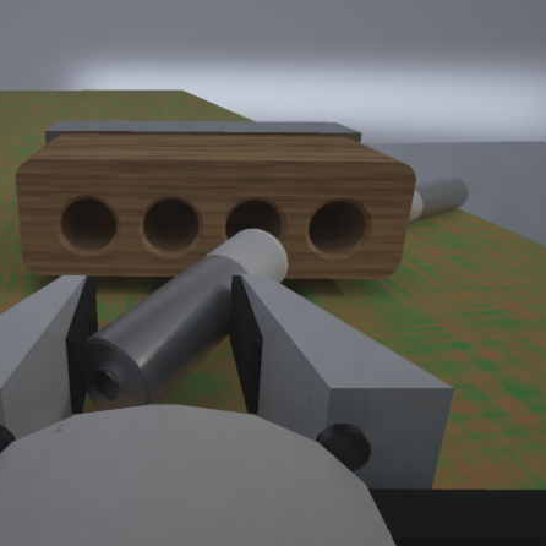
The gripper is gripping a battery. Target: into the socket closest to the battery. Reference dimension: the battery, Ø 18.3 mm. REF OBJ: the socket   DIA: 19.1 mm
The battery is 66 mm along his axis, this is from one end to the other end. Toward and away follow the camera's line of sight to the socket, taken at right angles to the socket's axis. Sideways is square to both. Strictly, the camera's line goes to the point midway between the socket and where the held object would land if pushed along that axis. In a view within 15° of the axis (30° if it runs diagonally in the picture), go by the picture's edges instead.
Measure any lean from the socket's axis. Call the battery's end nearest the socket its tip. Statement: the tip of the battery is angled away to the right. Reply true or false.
true

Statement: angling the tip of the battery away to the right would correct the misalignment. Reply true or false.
false

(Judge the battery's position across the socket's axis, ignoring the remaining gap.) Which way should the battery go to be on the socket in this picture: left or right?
right

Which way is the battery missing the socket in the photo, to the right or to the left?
It's missing it to the left.

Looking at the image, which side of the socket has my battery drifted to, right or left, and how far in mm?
Left, 3 mm

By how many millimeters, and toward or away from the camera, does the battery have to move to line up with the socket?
2 mm away from the camera.

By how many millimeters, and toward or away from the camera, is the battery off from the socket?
2 mm toward the camera.
